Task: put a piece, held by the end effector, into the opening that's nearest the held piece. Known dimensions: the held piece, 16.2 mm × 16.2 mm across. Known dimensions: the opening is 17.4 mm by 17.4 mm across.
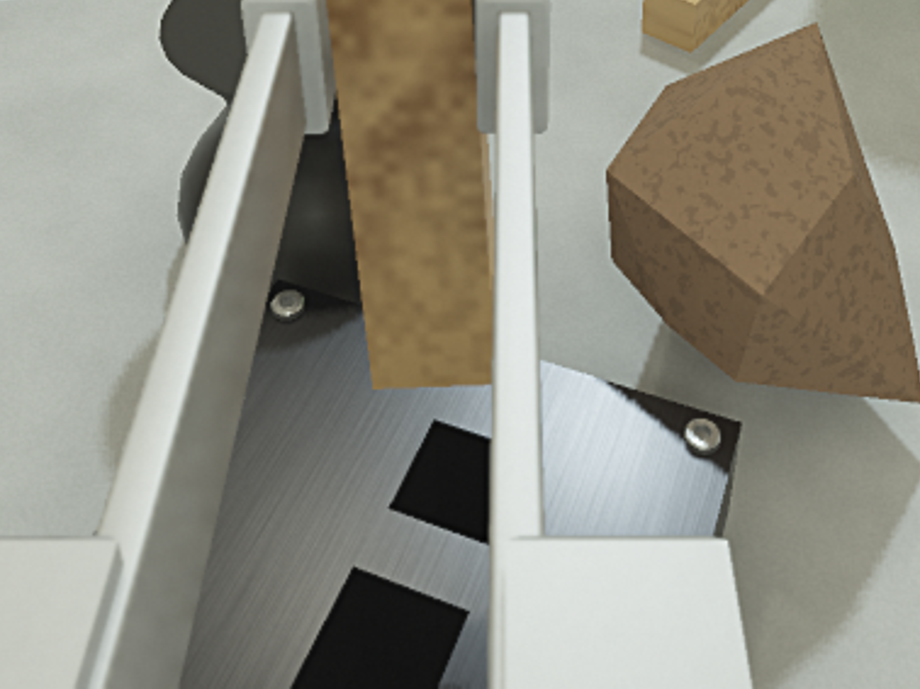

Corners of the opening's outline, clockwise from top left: (433, 419), (531, 451), (491, 546), (387, 508)

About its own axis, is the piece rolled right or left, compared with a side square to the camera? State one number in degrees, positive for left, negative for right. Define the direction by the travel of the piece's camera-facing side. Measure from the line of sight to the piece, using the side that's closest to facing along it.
+7

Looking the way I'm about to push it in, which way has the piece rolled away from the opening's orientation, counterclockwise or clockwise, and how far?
Counterclockwise, 21°.

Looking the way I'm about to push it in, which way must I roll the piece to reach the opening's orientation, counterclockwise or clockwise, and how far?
Clockwise, 21°.
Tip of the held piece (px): (438, 344)

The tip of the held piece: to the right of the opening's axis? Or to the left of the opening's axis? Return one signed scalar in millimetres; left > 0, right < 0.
+2.2
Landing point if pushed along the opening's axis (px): (449, 524)
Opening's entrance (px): (461, 479)

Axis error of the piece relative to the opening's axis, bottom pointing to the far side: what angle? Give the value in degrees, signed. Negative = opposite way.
-10

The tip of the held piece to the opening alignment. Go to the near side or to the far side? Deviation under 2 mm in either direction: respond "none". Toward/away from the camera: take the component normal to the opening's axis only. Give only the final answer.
Far side

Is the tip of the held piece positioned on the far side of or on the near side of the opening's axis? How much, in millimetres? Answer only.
7.6 mm to the near side

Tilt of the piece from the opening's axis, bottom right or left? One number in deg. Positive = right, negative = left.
+2
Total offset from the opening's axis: 7.9 mm
